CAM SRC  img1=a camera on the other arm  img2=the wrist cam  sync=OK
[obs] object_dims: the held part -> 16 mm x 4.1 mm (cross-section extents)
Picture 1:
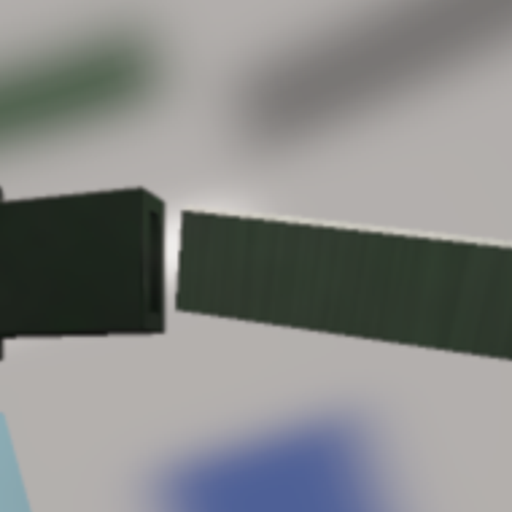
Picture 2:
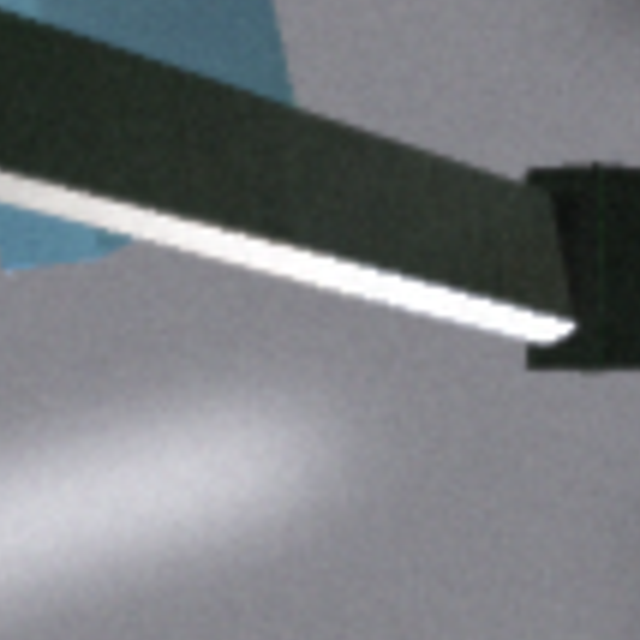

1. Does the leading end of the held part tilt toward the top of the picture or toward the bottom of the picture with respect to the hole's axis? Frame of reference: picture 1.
Up
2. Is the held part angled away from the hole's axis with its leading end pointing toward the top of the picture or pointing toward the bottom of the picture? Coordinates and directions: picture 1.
Up
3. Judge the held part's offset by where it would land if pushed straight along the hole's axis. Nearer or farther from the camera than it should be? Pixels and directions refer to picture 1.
nearer
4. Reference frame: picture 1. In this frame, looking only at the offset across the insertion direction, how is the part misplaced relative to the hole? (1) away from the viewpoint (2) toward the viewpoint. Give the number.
2
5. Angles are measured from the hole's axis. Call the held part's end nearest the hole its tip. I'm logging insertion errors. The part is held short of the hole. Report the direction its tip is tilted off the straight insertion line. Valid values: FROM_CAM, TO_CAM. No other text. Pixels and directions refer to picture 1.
TO_CAM
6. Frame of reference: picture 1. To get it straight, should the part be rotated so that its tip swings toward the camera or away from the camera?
Away from the camera
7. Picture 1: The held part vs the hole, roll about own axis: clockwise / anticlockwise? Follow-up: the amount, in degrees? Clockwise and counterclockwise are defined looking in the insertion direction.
Anticlockwise, 21 degrees
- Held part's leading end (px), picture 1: (181, 258)
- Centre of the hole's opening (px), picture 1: (154, 262)
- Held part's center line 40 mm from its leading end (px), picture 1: (448, 293)
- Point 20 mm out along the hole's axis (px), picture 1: (276, 254)
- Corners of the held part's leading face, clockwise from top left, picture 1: (180, 209), (188, 204), (181, 303), (174, 310)
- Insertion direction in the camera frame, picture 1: [-0.93, 0.00, 0.36]
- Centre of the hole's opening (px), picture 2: (561, 268)
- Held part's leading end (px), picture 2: (549, 266)
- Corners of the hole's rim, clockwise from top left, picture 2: (544, 195), (577, 193), (578, 343), (545, 343)
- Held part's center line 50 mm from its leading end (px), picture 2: (167, 152)
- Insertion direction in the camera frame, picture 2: [0.70, 0.02, 0.71]
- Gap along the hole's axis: 5.4 mm
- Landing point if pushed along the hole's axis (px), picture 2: (579, 268)
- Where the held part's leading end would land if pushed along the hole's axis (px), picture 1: (149, 260)
